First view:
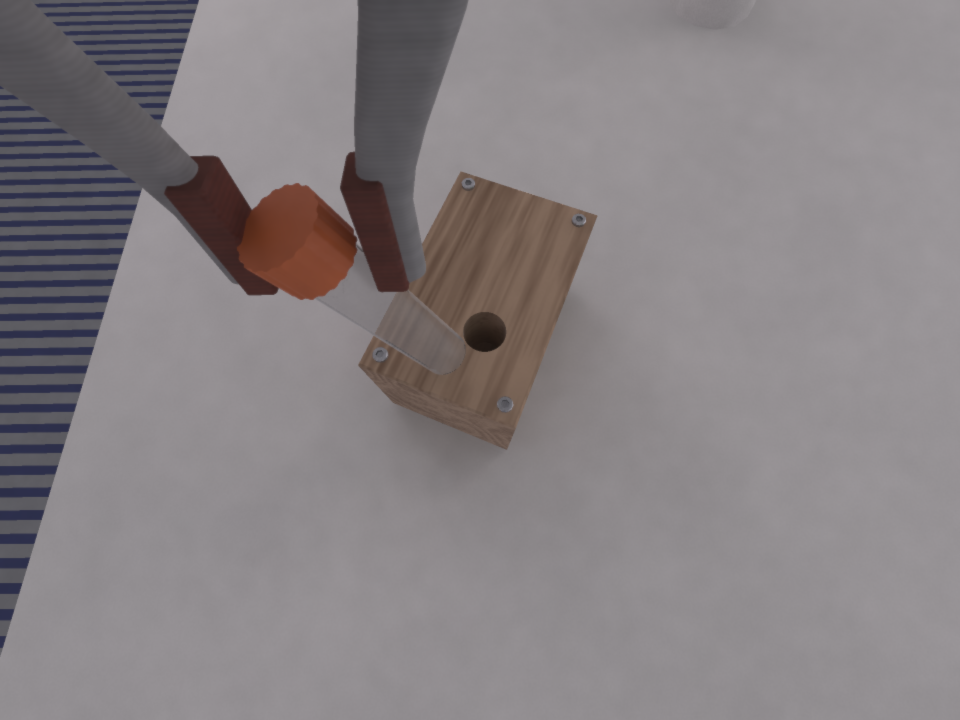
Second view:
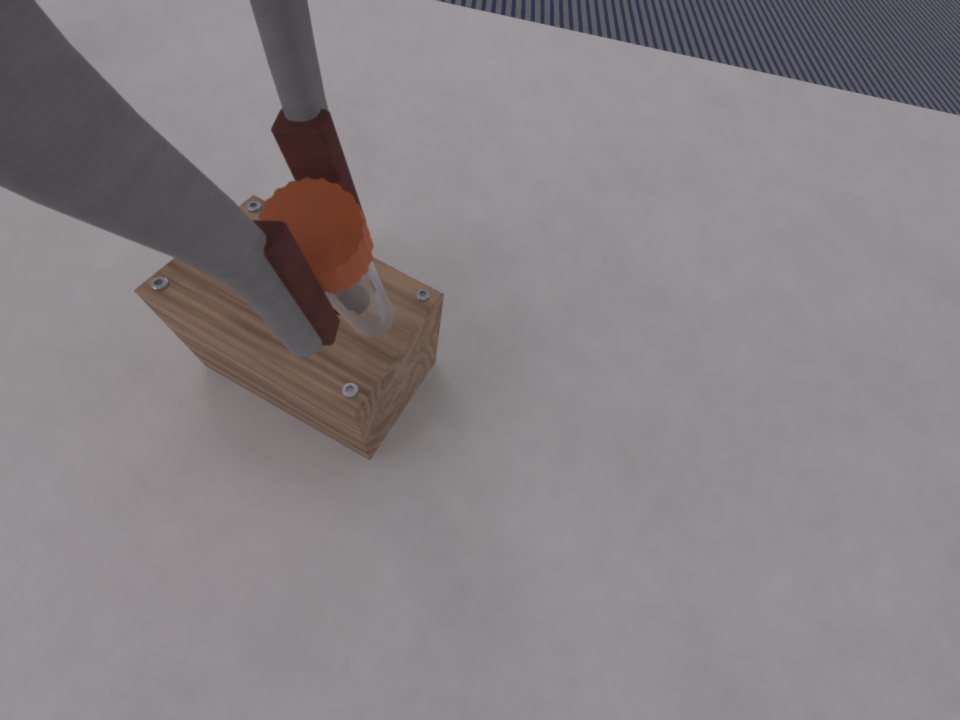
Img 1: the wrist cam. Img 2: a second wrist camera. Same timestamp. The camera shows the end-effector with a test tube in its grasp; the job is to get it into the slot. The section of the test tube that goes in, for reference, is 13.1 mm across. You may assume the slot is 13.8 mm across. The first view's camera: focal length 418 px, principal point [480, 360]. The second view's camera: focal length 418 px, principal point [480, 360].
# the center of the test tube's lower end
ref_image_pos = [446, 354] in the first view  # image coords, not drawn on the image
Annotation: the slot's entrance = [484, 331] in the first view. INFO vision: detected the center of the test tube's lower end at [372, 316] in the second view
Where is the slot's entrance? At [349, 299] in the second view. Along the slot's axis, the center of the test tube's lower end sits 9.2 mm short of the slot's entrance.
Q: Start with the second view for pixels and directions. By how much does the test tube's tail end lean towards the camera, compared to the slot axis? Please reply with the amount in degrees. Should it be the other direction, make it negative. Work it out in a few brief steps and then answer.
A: Lower end at [372, 316]
50 mm back along its center line: [331, 255]
If it were straight, that would be at [354, 179]
The difference has a component of 61.6 px towards the camera
At about 3.83 px/mm, that's 61.6 / 3.83 = 16.1 mm
Its tail end leans asin(16.1 / 50) = 19° that way, so its lower end points away from the camera
So: 19
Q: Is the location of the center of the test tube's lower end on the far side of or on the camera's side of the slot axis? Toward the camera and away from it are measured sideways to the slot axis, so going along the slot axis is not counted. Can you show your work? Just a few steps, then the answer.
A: The second view: lower end at [372, 316], slot at [349, 299]
The first view: lower end at [446, 354], slot at [484, 331]
Let g be the gap along the axis, d the offset away from the second view's camera, and s the offset to the right in the second view
s ≈ 6.3 mm
In the second view it looks -6.2 mm out along the axis: 0.59 g + 0.81 d - 0.03 s = -6.2
In the first view it looks -11.2 mm across the axis (right is positive): 0.94 d + 0.35 s = -11.2
Solving: g = 9.4 mm, d = -14.3 mm
So: Camera's side
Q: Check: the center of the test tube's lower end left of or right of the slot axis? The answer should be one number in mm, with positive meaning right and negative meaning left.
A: 6.3
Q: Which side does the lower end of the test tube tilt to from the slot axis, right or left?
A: Right
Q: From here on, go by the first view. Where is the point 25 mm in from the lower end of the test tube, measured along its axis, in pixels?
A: [400, 319]
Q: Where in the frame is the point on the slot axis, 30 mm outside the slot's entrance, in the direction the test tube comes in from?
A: [484, 285]
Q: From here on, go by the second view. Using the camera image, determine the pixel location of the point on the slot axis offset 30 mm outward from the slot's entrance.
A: [335, 234]
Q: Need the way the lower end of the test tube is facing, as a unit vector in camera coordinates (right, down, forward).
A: [-0.10, 0.13, 0.99]
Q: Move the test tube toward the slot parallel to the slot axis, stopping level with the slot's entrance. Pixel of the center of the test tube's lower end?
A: [374, 332]
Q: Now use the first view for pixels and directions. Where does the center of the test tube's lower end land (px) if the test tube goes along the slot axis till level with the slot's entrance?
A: [448, 364]
